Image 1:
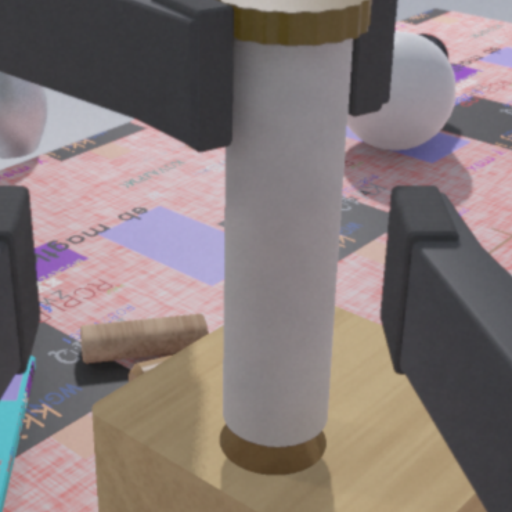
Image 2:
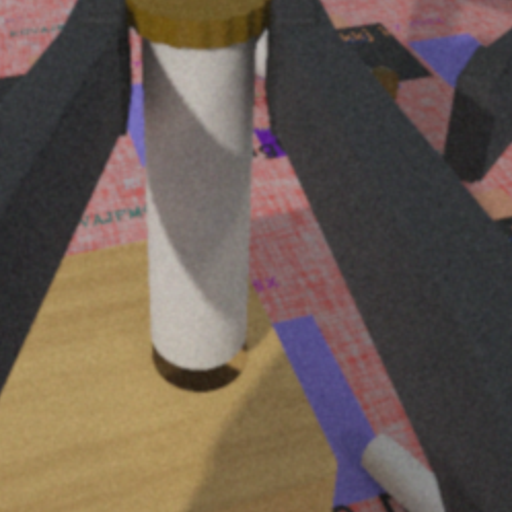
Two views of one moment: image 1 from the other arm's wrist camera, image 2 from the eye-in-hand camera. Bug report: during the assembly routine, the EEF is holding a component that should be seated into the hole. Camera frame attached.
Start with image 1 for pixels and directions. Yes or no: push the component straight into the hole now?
Yes. It's lined up and straight, so guide it straight in.
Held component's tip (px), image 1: (275, 416)
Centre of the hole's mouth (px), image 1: (272, 440)
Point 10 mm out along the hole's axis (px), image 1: (273, 403)
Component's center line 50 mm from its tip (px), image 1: (282, 210)
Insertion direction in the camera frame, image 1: [0.00, 0.89, 0.46]
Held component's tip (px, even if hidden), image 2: (198, 332)
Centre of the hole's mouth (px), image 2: (199, 351)
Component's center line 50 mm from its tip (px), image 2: (198, 167)
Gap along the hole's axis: 6.3 mm
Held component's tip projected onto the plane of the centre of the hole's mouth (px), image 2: (198, 351)
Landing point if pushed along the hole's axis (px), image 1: (274, 439)
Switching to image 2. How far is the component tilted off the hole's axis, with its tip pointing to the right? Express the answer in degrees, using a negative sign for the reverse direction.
0
